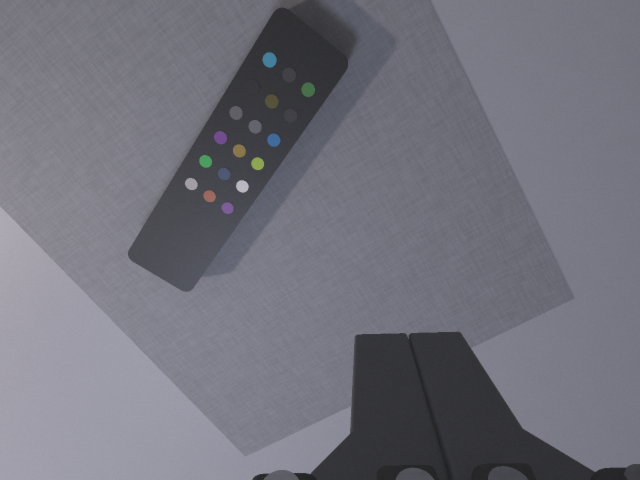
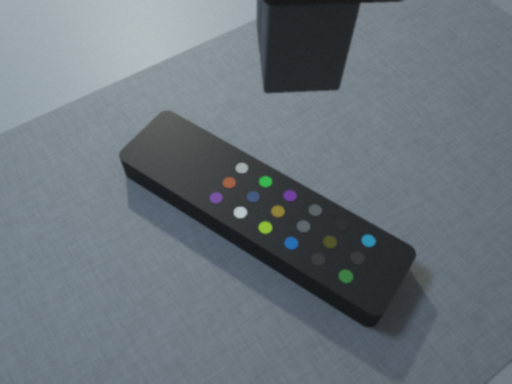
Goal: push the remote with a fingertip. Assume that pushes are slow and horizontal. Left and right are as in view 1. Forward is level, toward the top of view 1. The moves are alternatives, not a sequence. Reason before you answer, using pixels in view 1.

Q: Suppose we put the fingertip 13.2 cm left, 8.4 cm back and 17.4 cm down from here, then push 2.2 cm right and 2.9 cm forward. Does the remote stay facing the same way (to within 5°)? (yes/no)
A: Center of mass: (231, 164)
Path: (144, 291) to (172, 250)
Looking along the push, its line passes 0.1 cm left of the center of mass.
That leaves almost no lever to turn it.
Answer: yes

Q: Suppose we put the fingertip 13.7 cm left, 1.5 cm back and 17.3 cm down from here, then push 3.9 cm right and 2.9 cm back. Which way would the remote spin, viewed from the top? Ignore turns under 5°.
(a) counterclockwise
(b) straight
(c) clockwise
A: Center of mass: (231, 164)
Path: (118, 188) to (191, 234)
Looking along the push, its line passes 5.0 cm right of the center of mass.
Pushing on the right turns it counterclockwise.
Answer: a

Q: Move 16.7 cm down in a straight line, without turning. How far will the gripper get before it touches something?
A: Path of the gripper's tip: (406, 364) to (354, 165)
Height above the table: 18.5 cm to 1.8 cm
Nothing is in the way.
Answer: All the way

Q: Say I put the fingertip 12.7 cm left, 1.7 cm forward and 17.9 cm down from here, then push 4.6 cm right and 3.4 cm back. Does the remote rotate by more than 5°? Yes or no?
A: Center of mass: (231, 164)
Path: (128, 129) to (214, 187)
Looking along the push, its line passes 1.8 cm right of the center of mass.
Pushing on the right turns it counterclockwise.
Answer: Yes

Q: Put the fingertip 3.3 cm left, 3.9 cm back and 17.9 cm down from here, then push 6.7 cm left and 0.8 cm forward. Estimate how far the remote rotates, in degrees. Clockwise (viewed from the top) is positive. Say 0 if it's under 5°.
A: Center of mass: (231, 164)
Path: (296, 223) to (186, 210)
Looking along the push, its line passes 3.2 cm left of the center of mass.
Pushing on the left turns it clockwise.
Answer: 25

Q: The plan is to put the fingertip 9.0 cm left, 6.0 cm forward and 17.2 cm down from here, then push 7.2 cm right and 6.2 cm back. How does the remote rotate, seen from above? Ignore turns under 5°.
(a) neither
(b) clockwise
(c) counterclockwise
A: Center of mass: (231, 164)
Path: (181, 46) to (322, 167)
Looking along the push, its line passes 3.4 cm left of the center of mass.
Pushing on the left turns it clockwise.
Answer: b

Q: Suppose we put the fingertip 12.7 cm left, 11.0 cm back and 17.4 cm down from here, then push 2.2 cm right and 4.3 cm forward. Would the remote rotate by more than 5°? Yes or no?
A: Center of mass: (231, 164)
Path: (158, 324) to (183, 267)
Looking along the push, its line passes 0.1 cm left of the center of mass.
That leaves almost no lever to turn it.
Answer: No
